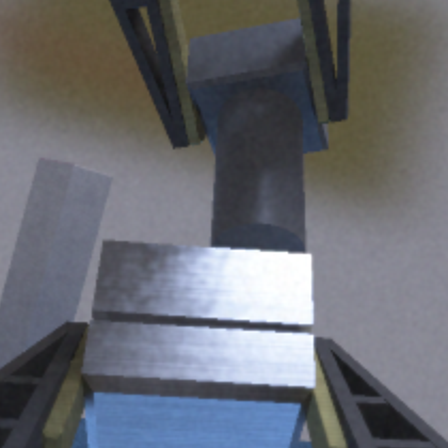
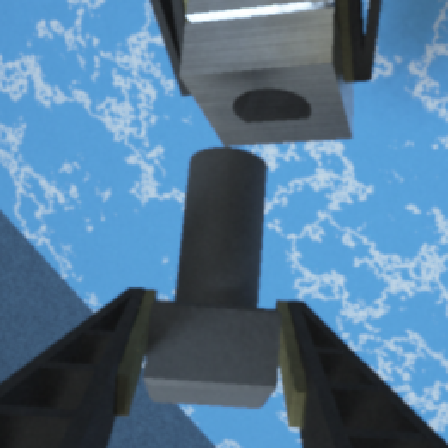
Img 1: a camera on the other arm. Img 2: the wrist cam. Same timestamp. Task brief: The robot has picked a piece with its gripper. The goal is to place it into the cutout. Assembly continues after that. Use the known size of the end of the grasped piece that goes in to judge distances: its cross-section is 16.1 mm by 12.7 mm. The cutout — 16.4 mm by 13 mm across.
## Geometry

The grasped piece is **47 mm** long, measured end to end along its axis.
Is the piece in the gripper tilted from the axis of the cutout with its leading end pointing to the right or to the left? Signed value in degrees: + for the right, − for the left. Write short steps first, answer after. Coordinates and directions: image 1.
Leading end at x=258, y=254
30 mm back along its center line: x=259, y=130
If it were straight, that would be at x=259, y=132
The difference has a component of 0.1 px to the right
At about 5.31 px/mm, that's 0.1 / 5.31 = 0.0 mm
Its rear end leans asin(0.0 / 30) = 0° that way
=> 0

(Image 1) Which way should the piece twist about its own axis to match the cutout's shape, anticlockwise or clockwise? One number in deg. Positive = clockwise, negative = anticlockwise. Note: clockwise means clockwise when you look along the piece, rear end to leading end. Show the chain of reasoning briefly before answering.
Across its leading end, its midline runs from x=211, y=261 to x=305, y=247
Matched to the cutout, that would run from x=210, y=251 to x=305, y=258
So it's rolled about 20° clockwise
=> -20

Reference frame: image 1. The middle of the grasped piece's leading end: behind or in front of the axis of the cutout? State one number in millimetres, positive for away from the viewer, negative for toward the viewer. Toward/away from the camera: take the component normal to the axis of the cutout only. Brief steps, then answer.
Image 1: leading end at x=258, y=254, cutout at x=202, y=308
Image 2: leading end at x=228, y=165, cutout at x=272, y=109
Let g be the gap along the axis, d the offset away from image 1's camera, and s the offset to the right in image 1
s ≈ 8.7 mm
In image 1 it looks 9.5 mm out along the axis: 0.81 g - 0.59 d + 0.02 s = 9.5
In image 2 it looks 11.9 mm out along the axis: 0.86 g + 0.49 d + 0.1 s = 11.9
Solving: g = 12.2 mm, d = 1.0 mm
=> 1.0
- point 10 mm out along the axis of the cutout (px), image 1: x=205, y=259
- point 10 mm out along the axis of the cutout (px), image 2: x=269, y=152
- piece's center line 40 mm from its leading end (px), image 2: x=211, y=357
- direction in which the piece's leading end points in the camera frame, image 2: [0.05, -0.93, 0.36]
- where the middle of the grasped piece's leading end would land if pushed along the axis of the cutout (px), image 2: x=232, y=113
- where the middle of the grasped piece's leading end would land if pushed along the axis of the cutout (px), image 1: x=257, y=313

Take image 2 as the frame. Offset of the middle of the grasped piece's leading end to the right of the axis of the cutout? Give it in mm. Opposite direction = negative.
-8.2

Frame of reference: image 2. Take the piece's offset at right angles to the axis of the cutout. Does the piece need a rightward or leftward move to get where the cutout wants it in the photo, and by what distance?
Rightward, 8.2 mm
